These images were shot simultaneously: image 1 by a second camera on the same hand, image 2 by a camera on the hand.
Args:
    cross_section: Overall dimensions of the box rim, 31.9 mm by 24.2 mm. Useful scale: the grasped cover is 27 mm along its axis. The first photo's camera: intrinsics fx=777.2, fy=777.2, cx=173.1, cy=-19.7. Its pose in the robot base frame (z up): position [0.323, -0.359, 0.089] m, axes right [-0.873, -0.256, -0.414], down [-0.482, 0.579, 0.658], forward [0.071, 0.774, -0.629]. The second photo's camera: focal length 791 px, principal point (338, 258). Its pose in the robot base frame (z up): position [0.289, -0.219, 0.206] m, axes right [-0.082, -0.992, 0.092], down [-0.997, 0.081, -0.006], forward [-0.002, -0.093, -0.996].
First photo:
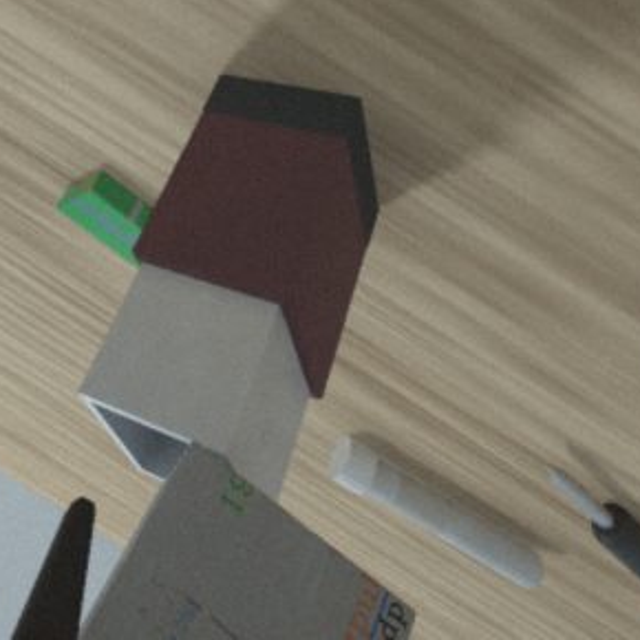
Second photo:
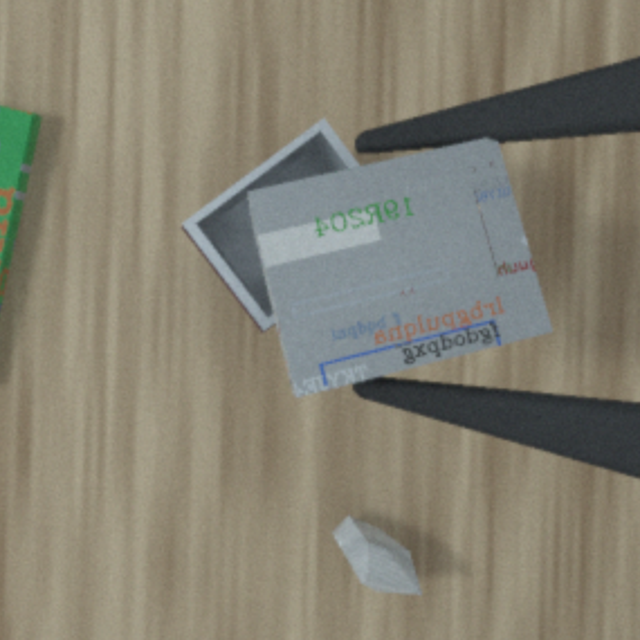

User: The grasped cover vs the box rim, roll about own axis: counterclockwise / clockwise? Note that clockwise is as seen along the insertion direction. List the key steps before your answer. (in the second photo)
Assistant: Across its leading end, its midline runs from (355, 204) to (398, 368)
Matched to the box rim, that would run from (324, 218) to (429, 352)
So it's rolled about 24° clockwise
Final answer: Clockwise

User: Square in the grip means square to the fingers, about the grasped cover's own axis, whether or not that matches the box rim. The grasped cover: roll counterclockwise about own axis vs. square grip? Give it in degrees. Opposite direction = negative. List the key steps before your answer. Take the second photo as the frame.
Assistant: Across its leading end, its midline runs from (355, 204) to (398, 368)
Square in the fingers, that would run from (375, 202) to (377, 370)
So it's rolled about 14° counterclockwise
Final answer: +14

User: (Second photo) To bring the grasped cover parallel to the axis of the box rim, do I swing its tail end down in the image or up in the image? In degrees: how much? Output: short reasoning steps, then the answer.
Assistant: Leading end at (376, 285)
20 mm back along its center line: (393, 268)
If it were straight, that would be at (395, 288)
The difference has a component of 20.0 px up in the image
At about 6.63 px/mm, that's 20.0 / 6.63 = 3.0 mm
Its tail end leans asin(3.0 / 20) = 9° that way, so its leading end points down in the image
Final answer: Down, 9°

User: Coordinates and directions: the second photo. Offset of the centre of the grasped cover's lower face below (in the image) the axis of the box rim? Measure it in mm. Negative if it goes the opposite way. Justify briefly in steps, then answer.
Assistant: Leading end at (376, 285), box rim at (294, 224)
Gap along the axis ≈ 5.1 mm
Pushed straight on, it lands at (372, 284)
Its miss has a component of 60.2 px down in the image
Scale that way ≈ 5.51 px/mm
Offset = 60.2 / 5.51 = 10.9 mm
Final answer: +10.9
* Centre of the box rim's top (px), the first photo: (176, 463)
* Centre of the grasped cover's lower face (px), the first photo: (265, 540)
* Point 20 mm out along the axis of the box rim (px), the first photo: (116, 617)
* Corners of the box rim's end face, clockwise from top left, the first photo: (77, 392), (226, 455), (268, 530), (138, 470)
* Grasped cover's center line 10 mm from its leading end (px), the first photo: (228, 621)
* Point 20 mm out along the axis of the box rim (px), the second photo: (298, 217)
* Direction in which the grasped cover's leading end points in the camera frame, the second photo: [-0.08, 0.16, 0.98]
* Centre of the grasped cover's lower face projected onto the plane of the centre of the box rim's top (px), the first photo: (277, 500)

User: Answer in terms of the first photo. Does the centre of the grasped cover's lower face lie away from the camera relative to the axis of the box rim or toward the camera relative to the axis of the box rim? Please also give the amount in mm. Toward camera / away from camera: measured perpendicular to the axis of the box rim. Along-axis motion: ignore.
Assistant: Toward, 9.9 mm

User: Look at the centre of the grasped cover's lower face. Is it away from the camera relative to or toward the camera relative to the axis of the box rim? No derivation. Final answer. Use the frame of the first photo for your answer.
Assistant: Toward
